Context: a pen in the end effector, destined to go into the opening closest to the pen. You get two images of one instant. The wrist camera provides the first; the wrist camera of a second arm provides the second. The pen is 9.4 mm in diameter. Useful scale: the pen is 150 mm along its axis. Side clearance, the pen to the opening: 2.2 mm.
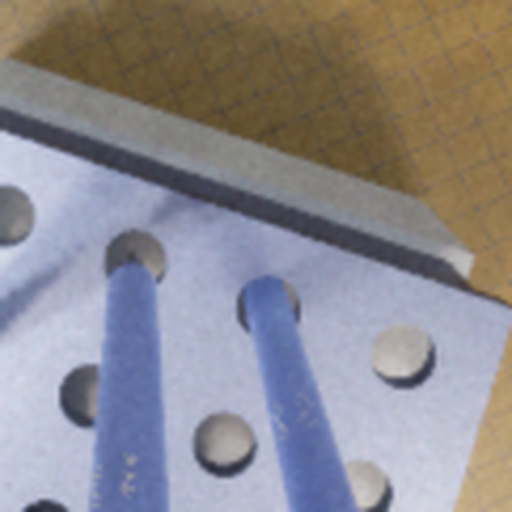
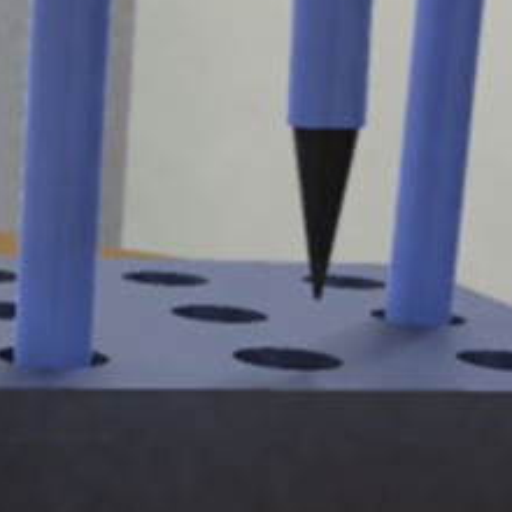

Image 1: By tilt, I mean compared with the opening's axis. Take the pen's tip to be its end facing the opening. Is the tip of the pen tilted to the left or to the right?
The tip is tilted to the left.
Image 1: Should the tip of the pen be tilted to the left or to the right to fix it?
The tip should be tilted to the right.
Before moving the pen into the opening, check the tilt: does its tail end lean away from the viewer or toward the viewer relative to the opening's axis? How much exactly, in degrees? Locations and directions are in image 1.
1 degree away
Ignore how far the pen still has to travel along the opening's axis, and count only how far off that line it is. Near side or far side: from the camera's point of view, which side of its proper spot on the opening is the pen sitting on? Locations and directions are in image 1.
Near side
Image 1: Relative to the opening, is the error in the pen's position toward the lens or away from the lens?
Toward the lens
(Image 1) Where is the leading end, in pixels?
(132, 253)
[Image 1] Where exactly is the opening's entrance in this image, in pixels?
(135, 262)
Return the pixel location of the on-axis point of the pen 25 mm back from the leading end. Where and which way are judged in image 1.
(132, 296)
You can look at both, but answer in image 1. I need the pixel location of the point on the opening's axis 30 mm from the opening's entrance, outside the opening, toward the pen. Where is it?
(129, 312)
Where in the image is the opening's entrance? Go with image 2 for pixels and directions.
(287, 358)
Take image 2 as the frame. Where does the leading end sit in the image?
(317, 299)
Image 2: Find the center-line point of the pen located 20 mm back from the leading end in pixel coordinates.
(325, 133)
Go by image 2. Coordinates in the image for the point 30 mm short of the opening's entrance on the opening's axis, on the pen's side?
(308, 116)
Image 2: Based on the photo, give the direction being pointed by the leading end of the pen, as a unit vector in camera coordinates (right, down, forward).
[-0.01, 0.97, 0.23]
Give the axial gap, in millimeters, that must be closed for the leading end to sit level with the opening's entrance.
8.3 mm
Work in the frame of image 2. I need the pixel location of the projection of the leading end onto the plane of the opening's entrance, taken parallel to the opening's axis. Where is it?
(311, 365)
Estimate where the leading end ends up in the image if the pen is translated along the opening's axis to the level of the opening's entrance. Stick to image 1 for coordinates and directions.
(134, 241)
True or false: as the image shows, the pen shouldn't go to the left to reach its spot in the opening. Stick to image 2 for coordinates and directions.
False
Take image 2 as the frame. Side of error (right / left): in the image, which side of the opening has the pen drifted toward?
Right
